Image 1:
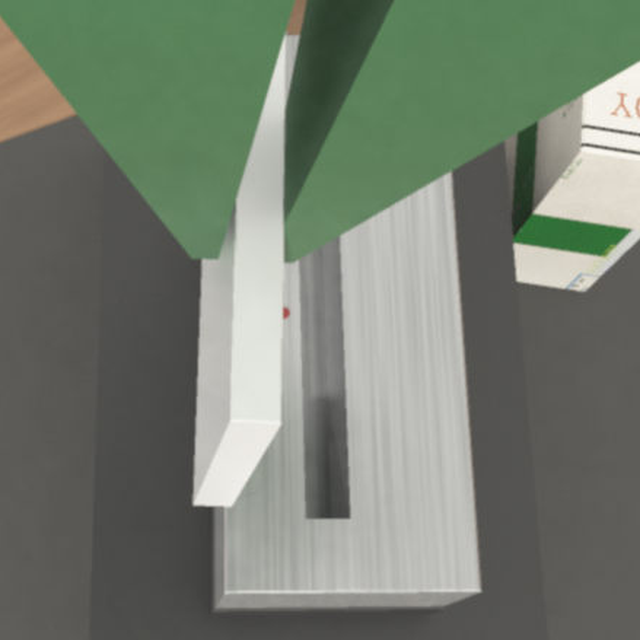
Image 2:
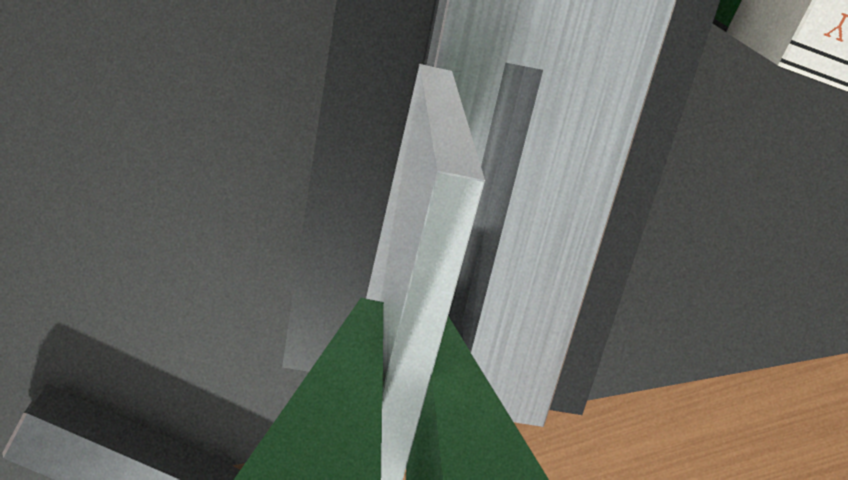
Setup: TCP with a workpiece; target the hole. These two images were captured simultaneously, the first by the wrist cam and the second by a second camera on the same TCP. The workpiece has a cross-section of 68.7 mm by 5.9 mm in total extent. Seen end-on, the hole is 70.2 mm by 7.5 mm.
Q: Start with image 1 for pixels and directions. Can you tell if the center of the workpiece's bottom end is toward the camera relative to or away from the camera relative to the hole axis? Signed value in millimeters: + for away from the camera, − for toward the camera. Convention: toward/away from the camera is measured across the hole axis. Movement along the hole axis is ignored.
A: -6.0

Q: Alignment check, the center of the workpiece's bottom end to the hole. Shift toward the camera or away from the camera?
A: away

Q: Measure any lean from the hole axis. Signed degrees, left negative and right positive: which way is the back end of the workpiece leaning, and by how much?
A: +2°

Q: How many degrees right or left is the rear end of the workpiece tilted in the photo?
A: 2° right.

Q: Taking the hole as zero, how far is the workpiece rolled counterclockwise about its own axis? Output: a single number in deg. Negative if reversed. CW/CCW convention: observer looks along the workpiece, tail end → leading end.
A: -2

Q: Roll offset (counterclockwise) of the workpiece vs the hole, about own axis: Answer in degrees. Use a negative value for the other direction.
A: -2

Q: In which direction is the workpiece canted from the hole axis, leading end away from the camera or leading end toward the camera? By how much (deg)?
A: toward, 1°

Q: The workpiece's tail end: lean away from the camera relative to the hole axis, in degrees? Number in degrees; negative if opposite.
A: 1

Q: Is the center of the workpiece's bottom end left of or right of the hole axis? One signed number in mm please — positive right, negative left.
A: -17.4

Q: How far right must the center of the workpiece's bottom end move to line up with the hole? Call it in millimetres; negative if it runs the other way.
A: 17.4

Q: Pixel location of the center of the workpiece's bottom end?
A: (218, 295)

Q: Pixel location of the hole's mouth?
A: (321, 313)

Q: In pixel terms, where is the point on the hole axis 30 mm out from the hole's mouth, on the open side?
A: (347, 256)

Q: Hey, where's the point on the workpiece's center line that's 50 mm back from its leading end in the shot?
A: (255, 172)

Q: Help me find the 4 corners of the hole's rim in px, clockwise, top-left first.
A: (295, 129), (336, 130), (350, 519), (305, 519)

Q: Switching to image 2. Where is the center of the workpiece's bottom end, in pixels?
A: (395, 237)

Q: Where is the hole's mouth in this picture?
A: (484, 230)

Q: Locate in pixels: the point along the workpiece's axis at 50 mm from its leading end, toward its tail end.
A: (399, 381)

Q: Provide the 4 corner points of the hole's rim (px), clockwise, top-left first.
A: (505, 62), (543, 69), (466, 372), (433, 367)

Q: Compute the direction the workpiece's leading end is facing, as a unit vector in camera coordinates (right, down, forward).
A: [-0.04, -0.41, 0.91]

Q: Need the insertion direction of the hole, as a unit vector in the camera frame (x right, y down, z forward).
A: [0.00, -0.42, 0.91]

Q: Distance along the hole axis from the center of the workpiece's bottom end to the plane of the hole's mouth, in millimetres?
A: 10.5 mm

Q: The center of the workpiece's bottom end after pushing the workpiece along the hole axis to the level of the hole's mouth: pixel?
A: (396, 216)

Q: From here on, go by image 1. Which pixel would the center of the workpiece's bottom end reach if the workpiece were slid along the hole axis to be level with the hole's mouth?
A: (215, 314)

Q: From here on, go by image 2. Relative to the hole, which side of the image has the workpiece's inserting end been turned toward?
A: Left

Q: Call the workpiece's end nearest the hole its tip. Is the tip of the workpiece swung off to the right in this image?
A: No.
